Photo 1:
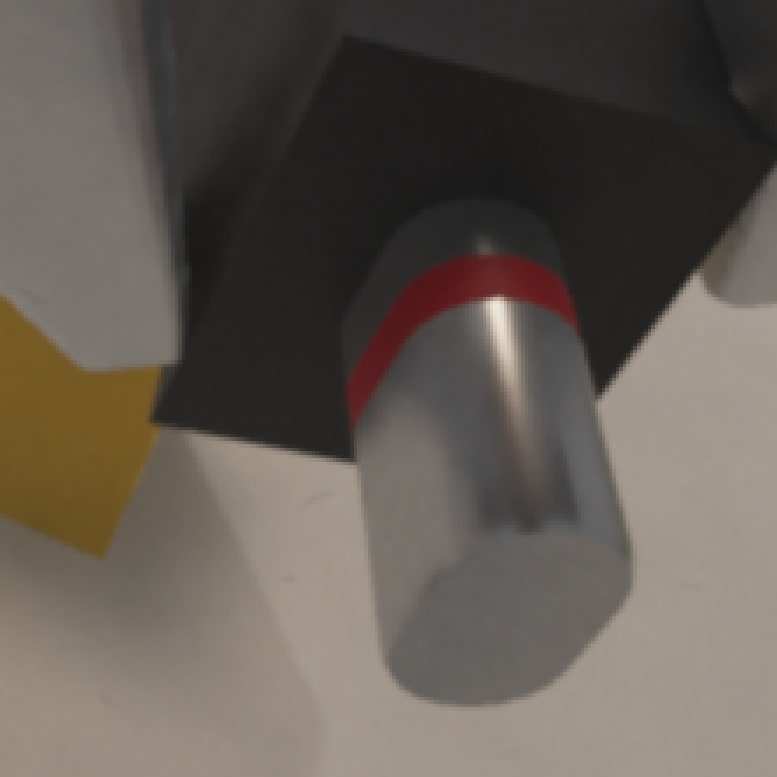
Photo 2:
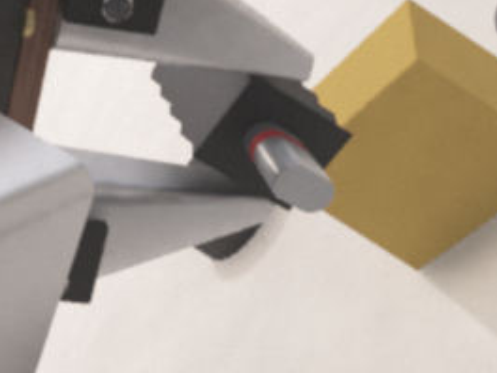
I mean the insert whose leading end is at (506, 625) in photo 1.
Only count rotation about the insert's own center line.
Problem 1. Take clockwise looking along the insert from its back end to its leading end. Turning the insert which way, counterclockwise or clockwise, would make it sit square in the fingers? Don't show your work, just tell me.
Clockwise

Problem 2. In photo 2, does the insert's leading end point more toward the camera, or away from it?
Toward

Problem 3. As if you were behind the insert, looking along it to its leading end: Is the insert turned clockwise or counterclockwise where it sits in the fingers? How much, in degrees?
Counterclockwise, 22°
